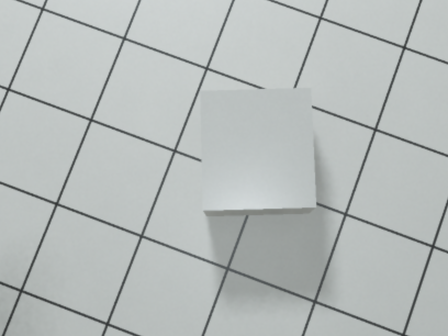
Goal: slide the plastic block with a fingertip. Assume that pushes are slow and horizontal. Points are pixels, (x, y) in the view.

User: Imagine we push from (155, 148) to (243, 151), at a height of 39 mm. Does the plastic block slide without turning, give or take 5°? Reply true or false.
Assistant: true

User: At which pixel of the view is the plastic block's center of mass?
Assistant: (256, 154)

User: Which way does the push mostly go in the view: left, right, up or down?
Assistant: right
